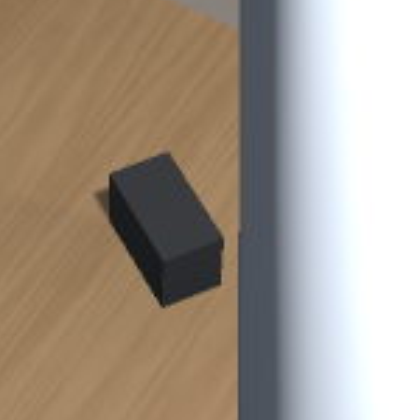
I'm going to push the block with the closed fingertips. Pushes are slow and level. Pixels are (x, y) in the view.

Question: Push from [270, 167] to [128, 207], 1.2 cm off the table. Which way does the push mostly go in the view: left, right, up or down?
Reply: left

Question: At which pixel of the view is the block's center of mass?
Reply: [165, 229]

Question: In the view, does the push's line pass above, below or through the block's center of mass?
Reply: Above it

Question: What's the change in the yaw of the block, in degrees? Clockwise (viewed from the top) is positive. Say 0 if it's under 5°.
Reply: -58
